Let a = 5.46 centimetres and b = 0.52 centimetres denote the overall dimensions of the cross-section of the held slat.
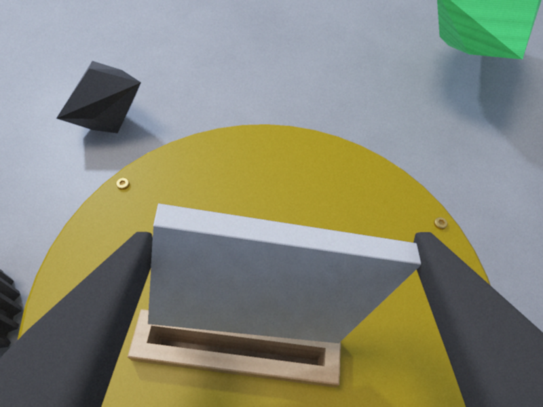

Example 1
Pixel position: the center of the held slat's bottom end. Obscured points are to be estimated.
(247, 325)

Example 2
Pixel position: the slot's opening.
(236, 345)

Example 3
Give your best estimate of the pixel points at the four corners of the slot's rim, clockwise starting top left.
(151, 325), (325, 347), (324, 366), (146, 343)

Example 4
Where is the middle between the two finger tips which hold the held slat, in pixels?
(282, 243)

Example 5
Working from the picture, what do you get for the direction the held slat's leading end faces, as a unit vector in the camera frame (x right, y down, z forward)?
[-0.25, 0.60, 0.76]

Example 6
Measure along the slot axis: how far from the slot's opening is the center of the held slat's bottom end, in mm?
Can't tell exactly from nearly end-on: roughly 1 to 16 mm. A side view would help.

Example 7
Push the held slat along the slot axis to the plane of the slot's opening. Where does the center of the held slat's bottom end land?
(248, 336)

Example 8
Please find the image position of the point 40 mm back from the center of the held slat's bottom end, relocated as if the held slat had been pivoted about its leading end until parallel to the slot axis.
(245, 274)

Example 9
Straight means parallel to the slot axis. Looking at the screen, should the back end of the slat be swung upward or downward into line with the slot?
downward

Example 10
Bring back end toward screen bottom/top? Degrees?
Toward screen bottom, 7°

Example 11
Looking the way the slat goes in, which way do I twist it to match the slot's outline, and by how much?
Clockwise, 5°

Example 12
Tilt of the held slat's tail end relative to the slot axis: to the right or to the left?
right

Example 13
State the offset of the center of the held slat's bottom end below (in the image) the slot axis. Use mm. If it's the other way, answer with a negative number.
-2.7

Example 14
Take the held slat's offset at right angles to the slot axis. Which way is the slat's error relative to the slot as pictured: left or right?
Right

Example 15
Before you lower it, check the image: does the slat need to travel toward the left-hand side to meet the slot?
Yes
